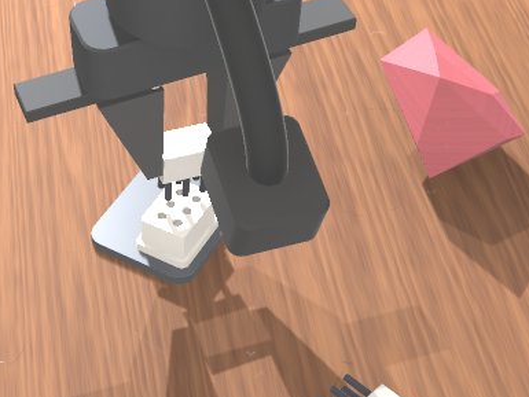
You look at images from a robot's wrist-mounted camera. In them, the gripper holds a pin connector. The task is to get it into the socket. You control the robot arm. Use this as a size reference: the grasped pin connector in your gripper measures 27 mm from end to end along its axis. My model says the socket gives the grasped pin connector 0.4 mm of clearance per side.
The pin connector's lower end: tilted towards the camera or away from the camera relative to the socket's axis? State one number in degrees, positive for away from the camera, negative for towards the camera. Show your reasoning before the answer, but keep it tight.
If it were straight, the pin connector would be seen about 44° from end-on
It's seen about 47° from end-on
Its rear end leans 47 - 44 = 3° away from the camera, so its lower end points towards the camera
Answer: -3

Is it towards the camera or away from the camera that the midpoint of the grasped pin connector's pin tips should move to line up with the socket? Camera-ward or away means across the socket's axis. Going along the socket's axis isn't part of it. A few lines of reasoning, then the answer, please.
Lower end at (181, 188), socket at (179, 206)
Gap along the axis ≈ 8.5 mm
Pushed straight in, it lands at (181, 201)
Its miss has a component of 5.1 px away from the camera
Scale that way ≈ 1.68 px/mm
Offset = 5.1 / 1.68 = 3.0 mm
Answer: towards

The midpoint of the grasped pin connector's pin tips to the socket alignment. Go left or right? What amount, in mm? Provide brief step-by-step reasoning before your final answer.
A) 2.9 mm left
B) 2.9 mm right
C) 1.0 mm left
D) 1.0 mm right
Lower end at (181, 188), socket at (179, 206)
Gap along the axis ≈ 8.5 mm
Pushed straight in, it lands at (181, 201)
Its miss has a component of 2.3 px right
Scale that way ≈ 2.32 px/mm
Offset = 2.3 / 2.32 = 1.0 mm
Answer: C

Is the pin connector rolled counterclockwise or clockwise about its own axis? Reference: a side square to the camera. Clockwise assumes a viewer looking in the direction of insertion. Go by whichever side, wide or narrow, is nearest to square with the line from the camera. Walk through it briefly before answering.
Across its lower end, its midline runs from (162, 192) to (201, 183)
Square to the camera, that would run from (160, 186) to (203, 189)
So it's rolled about 24° counterclockwise
Answer: counterclockwise

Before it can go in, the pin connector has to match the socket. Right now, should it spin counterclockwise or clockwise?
counterclockwise

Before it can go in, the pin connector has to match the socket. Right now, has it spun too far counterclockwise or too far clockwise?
clockwise
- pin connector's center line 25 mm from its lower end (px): (185, 143)
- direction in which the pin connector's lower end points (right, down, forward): [0.04, 0.68, 0.73]
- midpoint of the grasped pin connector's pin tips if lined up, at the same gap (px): (179, 193)
